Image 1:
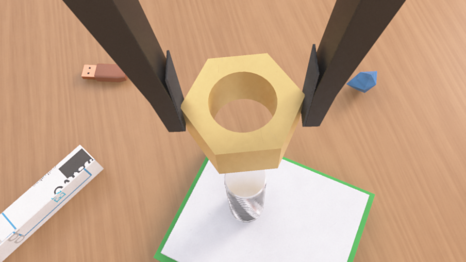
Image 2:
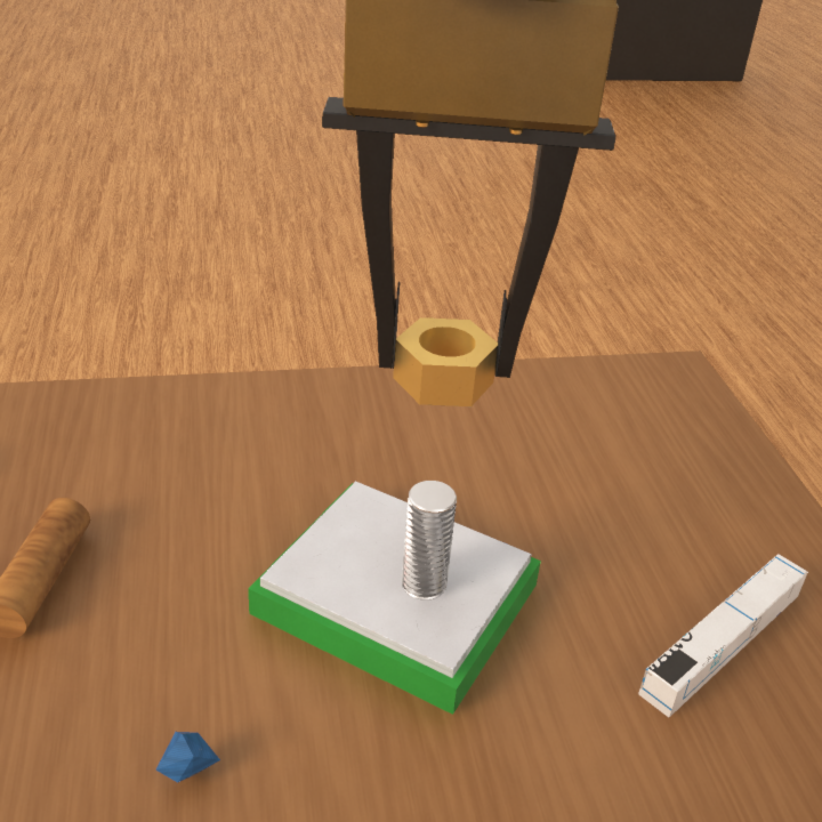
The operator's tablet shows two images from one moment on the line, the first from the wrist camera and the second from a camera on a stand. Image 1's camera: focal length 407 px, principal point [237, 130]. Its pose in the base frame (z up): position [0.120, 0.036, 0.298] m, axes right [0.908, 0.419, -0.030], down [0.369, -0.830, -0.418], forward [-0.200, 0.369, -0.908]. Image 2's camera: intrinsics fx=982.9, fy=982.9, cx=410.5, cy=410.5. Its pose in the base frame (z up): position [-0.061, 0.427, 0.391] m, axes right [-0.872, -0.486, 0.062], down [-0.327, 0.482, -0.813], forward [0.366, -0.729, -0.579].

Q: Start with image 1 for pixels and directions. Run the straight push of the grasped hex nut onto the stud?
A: Yes. It's lined up and straight, so guide it straight on.
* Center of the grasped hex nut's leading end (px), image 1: [243, 125]
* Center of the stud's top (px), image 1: [245, 177]
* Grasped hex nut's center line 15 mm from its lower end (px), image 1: [242, 108]
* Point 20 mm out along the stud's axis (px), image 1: [244, 164]
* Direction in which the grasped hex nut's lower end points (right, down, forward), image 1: [0.03, 0.42, 0.91]
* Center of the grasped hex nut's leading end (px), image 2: [443, 380]
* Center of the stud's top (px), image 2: [432, 494]
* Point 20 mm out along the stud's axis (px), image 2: [435, 462]
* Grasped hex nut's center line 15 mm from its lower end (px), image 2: [446, 352]
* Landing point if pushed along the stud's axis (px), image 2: [432, 494]
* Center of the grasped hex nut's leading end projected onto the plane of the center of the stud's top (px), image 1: [245, 177]
